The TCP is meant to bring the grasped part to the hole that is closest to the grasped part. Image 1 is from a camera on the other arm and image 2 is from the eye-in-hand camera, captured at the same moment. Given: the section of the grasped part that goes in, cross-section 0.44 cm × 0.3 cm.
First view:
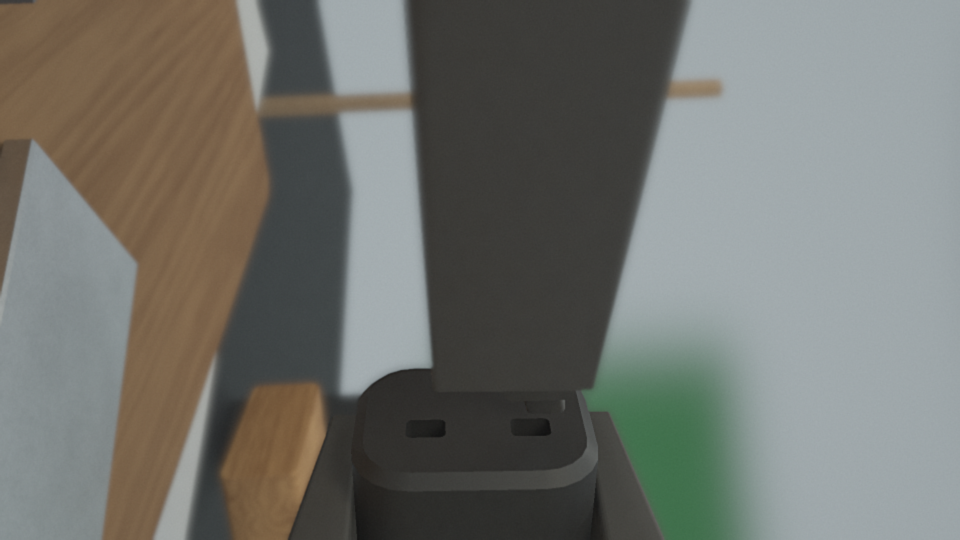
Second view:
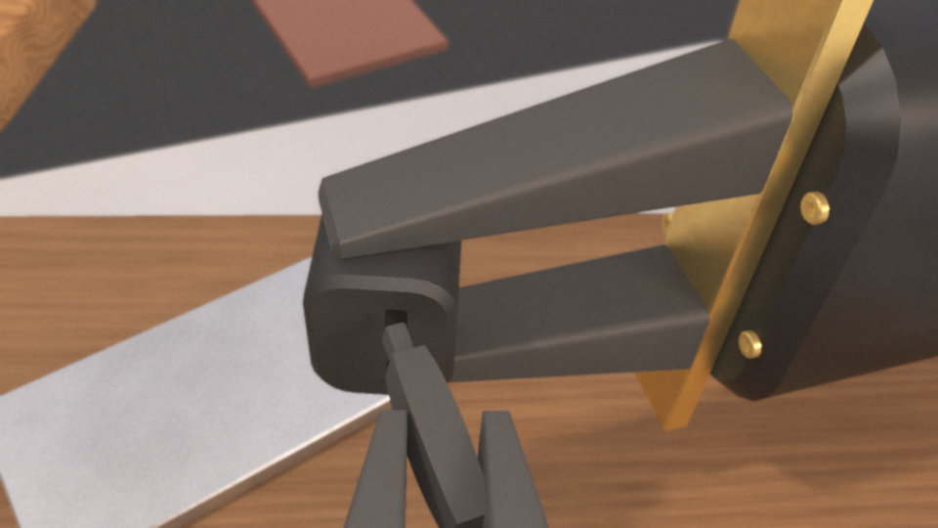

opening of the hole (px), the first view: [530, 427]
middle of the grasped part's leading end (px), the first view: [546, 402]
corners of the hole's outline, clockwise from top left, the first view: [509, 418], [548, 418], [552, 435], [511, 436]
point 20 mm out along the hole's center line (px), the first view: [538, 276]
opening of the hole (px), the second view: [396, 319]
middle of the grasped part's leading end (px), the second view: [393, 331]
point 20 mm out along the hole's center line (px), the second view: [381, 437]
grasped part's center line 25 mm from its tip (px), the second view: [456, 495]
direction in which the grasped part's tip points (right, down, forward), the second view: [-0.37, -0.81, 0.45]
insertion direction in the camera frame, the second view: [0.03, -0.72, 0.69]
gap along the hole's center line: 4 mm
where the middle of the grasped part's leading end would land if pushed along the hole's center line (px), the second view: [395, 312]
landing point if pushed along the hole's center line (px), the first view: [544, 426]

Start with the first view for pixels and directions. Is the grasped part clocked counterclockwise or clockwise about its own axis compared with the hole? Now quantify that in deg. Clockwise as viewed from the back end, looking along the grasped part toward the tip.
clockwise, 8°

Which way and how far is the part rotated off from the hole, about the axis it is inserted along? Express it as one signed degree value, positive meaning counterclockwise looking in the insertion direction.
-8°

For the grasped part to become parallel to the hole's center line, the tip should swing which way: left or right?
left

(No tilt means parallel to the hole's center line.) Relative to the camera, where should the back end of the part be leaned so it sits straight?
Away from the camera

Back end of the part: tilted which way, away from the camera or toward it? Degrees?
Toward the camera, 26°

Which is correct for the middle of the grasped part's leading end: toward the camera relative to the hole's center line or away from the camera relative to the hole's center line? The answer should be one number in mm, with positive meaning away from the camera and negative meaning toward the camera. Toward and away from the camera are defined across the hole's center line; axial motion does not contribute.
0

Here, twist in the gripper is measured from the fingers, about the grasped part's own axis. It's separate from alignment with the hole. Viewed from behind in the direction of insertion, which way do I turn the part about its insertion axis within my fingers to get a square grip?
Anticlockwise

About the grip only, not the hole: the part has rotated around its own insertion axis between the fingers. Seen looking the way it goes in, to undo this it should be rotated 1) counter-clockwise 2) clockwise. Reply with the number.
1
